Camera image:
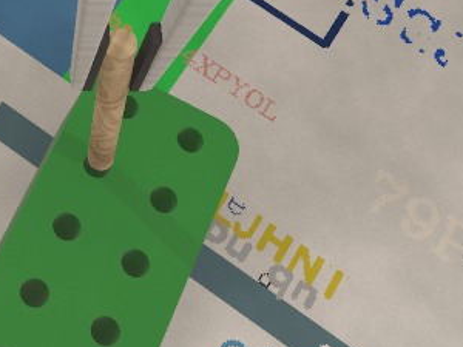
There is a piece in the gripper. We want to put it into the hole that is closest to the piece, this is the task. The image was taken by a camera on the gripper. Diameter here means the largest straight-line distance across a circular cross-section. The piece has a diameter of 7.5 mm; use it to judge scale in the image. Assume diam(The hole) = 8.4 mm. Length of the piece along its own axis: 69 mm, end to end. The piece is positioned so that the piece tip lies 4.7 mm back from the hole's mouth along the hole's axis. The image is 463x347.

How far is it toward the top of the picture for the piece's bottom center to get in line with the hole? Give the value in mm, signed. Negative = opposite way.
0
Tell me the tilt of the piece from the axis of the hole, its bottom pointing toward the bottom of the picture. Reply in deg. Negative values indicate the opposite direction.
1
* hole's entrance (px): (97, 164)
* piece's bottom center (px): (100, 158)
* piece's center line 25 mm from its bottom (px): (106, 124)
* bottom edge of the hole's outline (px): (98, 177)
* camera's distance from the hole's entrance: 25.9 cm
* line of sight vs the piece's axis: 22 degrees
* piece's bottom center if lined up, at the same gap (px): (101, 159)
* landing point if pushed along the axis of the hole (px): (96, 164)
